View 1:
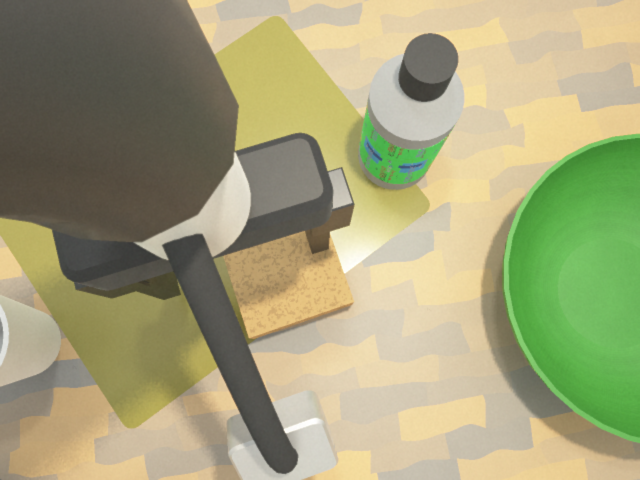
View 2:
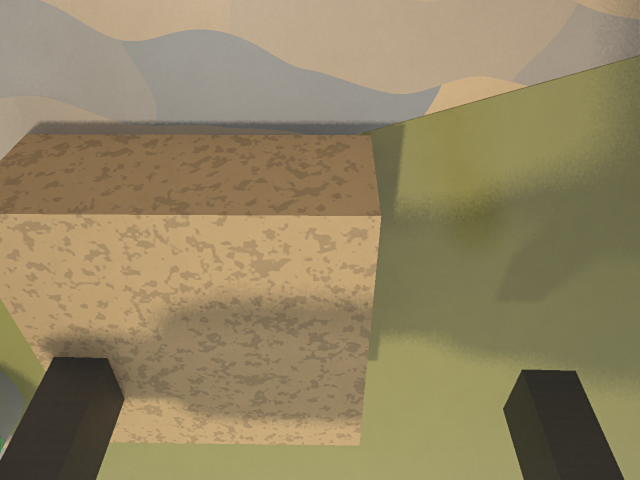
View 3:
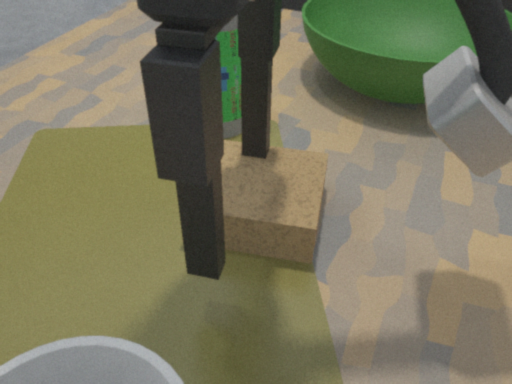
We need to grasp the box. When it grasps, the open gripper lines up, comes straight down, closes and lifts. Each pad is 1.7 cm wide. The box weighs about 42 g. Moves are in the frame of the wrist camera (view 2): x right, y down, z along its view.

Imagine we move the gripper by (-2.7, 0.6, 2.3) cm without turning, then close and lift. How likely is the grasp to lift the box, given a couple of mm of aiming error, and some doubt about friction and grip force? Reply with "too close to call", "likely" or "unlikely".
likely
